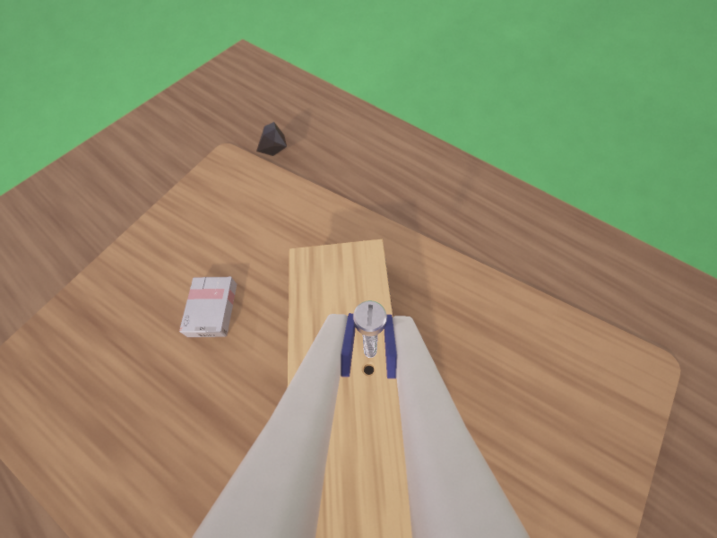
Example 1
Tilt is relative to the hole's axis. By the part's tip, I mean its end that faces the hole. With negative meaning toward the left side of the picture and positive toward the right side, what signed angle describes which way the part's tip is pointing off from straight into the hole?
-2°

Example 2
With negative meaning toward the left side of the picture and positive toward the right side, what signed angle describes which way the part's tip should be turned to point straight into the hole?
+2°

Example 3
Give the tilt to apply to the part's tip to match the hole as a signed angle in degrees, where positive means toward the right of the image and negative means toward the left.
+2°

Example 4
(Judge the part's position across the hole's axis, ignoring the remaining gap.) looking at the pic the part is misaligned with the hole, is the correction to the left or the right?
to the left

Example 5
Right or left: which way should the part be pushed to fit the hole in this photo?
It should be pushed to the left.

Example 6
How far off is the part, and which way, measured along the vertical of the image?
4 mm toward the bottom
